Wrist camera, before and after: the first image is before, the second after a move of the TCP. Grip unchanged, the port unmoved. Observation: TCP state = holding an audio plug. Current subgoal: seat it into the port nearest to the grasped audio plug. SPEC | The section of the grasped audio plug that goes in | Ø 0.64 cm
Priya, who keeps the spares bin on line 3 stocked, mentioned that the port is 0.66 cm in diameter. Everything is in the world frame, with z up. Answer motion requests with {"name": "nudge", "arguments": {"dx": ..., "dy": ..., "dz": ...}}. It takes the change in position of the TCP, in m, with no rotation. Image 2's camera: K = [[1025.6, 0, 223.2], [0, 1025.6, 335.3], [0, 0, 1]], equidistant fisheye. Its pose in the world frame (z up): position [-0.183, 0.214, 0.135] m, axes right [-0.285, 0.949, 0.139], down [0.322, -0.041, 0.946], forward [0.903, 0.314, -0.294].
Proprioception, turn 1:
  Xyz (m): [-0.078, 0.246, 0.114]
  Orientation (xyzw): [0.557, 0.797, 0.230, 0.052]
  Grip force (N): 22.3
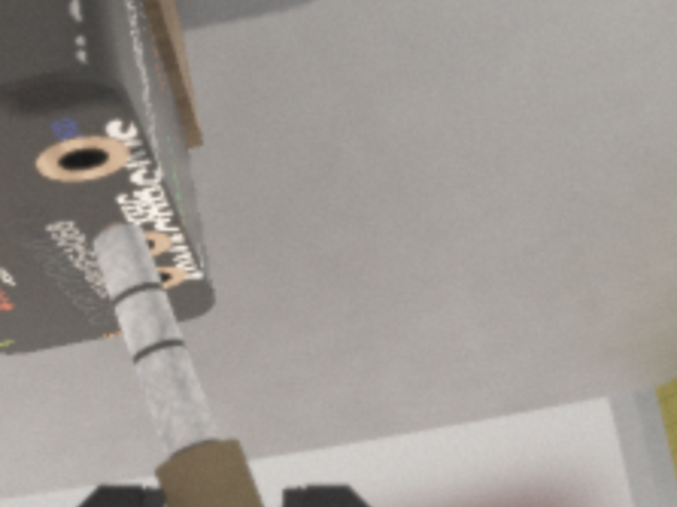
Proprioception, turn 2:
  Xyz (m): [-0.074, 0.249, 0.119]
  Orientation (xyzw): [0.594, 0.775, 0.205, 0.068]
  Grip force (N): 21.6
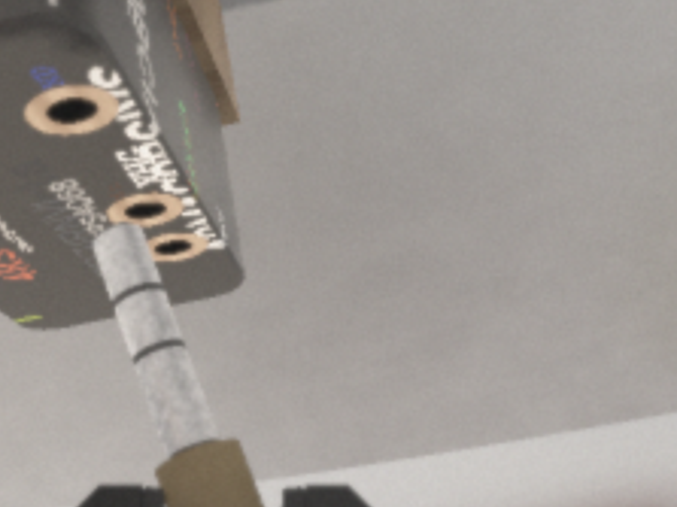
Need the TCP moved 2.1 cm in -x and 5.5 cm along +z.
{"name": "nudge", "arguments": {"dx": -0.021, "dy": 0.000, "dz": 0.055}}
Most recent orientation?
[0.594, 0.775, 0.205, 0.068]
